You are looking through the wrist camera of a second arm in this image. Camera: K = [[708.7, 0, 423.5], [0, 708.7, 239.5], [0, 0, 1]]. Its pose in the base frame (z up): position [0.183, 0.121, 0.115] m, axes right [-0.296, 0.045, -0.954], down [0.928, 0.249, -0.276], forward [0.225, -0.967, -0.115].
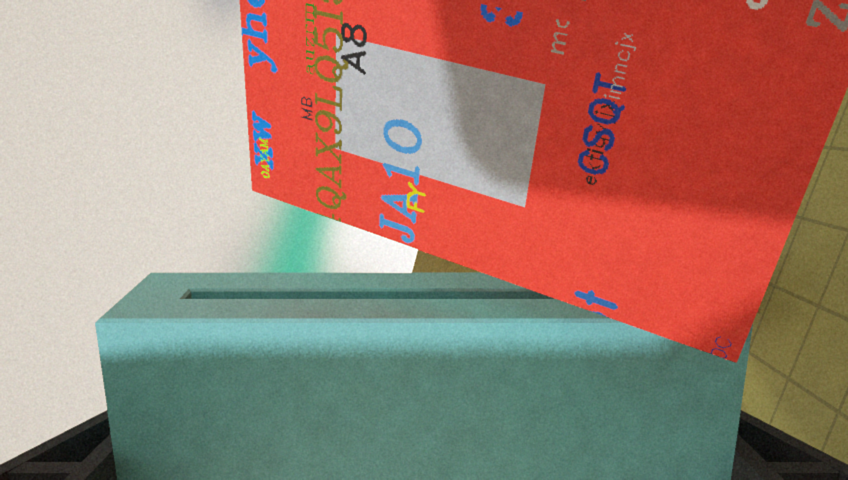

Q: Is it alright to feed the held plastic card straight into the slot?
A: No. Tilt the held plastic card's rear end 4.6° left and 15.2° farther from the camera, pivoting on its tip. Roll it 27.9° counterclockwise, as seen from its rear end. Move the held plastic card 2.6 mm left and 5.1 mm farther from the camera. Then slide it straight in.

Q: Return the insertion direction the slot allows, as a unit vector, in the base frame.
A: [0.95, -0.04, -0.30]

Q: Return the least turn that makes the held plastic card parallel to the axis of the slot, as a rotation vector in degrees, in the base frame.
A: [5, 3, 15]

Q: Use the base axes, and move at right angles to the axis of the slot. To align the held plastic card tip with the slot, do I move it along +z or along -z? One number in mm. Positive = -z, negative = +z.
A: -2.1

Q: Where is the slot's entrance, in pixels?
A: (437, 293)

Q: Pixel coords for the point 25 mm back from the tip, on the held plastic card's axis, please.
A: (492, 16)

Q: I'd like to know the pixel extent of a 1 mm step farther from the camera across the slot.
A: 3.2

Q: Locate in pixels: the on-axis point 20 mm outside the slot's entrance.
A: (438, 112)

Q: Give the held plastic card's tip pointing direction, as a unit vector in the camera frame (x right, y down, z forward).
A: [-0.07, 0.85, 0.53]

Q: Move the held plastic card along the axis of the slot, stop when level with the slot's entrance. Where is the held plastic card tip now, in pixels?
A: (461, 311)
